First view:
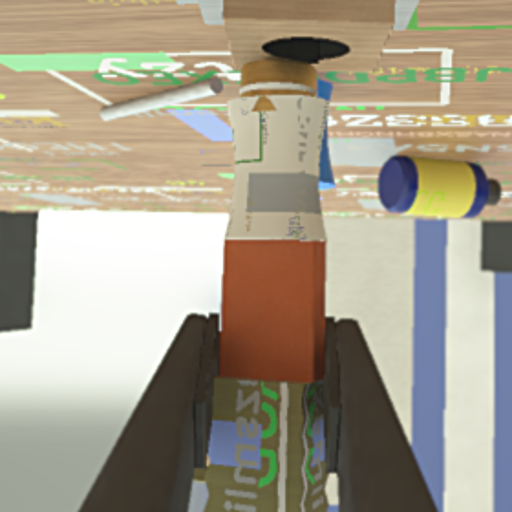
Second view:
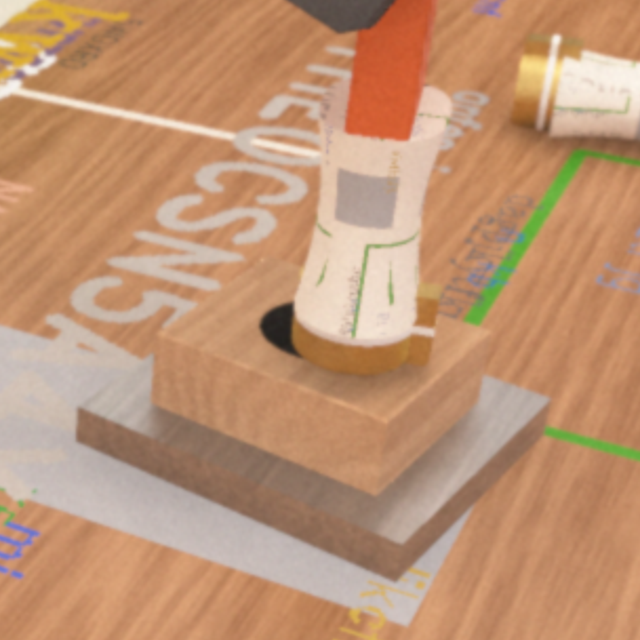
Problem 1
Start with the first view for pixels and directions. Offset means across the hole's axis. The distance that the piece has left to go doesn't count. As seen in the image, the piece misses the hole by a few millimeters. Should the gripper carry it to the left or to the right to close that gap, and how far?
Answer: To the right, 5 mm

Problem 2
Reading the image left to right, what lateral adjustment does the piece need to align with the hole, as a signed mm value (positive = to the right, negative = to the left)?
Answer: +5 mm

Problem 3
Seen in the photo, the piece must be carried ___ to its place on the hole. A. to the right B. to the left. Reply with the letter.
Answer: A

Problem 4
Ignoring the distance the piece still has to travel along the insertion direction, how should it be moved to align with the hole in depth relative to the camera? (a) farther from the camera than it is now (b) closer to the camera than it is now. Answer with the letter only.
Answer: b

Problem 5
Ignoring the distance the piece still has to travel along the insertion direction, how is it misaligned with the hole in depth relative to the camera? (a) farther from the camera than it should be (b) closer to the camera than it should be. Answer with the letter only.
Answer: a
